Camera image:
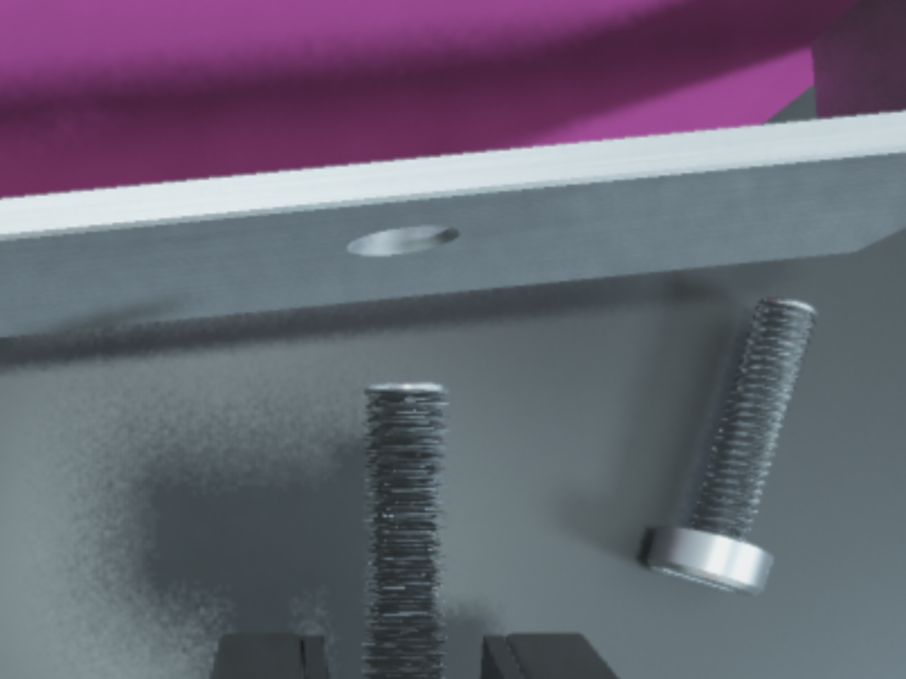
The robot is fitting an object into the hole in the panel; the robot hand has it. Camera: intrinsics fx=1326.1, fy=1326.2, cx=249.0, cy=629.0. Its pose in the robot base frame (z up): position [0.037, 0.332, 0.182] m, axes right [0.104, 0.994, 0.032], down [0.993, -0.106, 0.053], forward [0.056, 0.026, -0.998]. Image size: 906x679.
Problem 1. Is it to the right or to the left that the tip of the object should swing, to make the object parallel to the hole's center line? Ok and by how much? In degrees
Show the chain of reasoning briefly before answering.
Tip at (405, 388)
20 mm back along its center line: (404, 606)
If it were straight, that would be at (427, 604)
The difference has a component of 22.5 px to the left
At about 10.89 px/mm, that's 22.5 / 10.89 = 2.1 mm
Its back end leans asin(2.1 / 20) = 6° that way, so its tip points to the right
So: 6° left
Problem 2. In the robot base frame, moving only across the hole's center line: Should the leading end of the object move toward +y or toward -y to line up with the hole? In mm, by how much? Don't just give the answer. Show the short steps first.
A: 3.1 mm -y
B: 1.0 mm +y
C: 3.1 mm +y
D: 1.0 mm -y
Move to the right ≈ 1.0 mm, along [0.00, 0.99, 0.16]
Move further from the camera ≈ 0.3 mm, along [0.00, 0.16, -0.99]
y: 1.0 × 0.99 + 0.3 × 0.16 = 1.0 mm
So: B
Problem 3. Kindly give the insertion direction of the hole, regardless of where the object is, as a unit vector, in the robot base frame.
[-1.00, 0.00, 0.00]
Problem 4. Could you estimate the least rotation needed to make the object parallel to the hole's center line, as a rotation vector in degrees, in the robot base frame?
[0, 0, 6]
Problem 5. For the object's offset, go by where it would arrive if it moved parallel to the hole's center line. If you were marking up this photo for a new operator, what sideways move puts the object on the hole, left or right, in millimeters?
Right, 1.0 mm
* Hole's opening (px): (403, 241)
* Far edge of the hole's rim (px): (404, 251)
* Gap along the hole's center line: 13.3 mm
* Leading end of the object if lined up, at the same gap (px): (417, 387)
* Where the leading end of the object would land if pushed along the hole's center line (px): (391, 242)
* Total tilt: 6°
